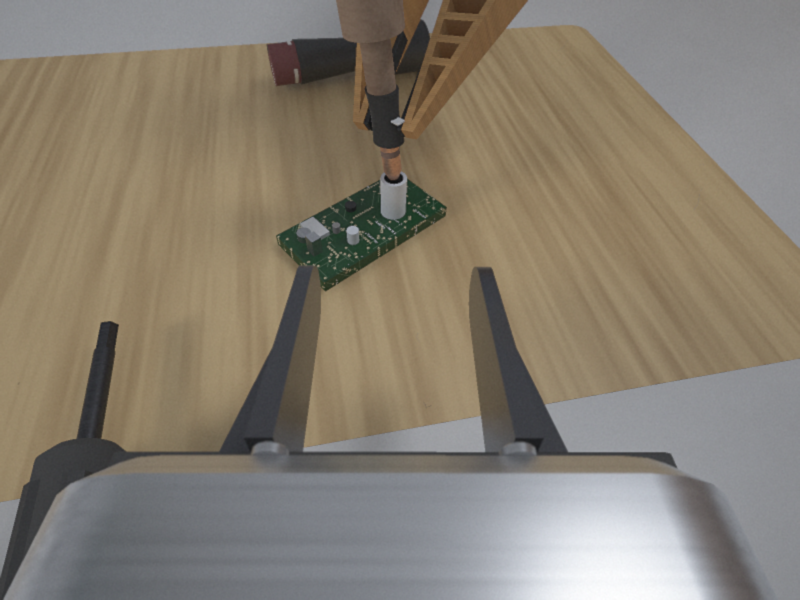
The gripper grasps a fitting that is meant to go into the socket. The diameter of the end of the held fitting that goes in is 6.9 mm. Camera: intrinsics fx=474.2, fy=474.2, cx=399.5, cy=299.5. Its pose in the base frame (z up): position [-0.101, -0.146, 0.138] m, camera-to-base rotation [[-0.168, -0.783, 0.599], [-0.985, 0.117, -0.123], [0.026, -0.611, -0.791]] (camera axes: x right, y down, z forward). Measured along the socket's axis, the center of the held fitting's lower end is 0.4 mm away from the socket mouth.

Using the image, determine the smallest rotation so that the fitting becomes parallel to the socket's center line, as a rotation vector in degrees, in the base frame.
[7, -5, 0]

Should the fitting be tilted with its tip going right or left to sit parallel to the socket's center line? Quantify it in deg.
Left, 8 degrees

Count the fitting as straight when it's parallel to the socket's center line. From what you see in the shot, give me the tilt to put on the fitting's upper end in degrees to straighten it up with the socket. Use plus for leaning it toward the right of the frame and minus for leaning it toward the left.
8°

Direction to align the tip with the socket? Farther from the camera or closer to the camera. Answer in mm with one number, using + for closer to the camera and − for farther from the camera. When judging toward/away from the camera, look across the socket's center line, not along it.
-0.1

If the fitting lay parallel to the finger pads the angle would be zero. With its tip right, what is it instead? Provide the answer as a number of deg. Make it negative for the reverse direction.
0

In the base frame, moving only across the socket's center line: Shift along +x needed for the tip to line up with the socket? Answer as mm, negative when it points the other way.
0.1

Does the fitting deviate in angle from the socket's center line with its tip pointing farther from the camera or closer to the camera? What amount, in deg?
Closer, 3 degrees

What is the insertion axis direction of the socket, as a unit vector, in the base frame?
[0.00, 0.00, -1.00]

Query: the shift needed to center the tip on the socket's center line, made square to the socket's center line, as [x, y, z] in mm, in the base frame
[0.1, -0.1, 0.0]

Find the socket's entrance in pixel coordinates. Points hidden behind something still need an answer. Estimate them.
x=393, y=177

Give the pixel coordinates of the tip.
x=393, y=177

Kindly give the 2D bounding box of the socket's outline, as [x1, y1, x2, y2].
[383, 171, 403, 184]

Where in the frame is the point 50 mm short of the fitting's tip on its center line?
x=374, y=36

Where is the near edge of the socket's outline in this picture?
x=393, y=184

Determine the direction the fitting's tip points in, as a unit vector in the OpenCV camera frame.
[0.11, 0.65, 0.75]

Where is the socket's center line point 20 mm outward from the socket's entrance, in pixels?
x=394, y=131

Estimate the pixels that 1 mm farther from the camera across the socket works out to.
1.7

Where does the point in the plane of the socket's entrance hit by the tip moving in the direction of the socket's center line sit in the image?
x=393, y=178

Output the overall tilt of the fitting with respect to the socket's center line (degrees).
8 degrees
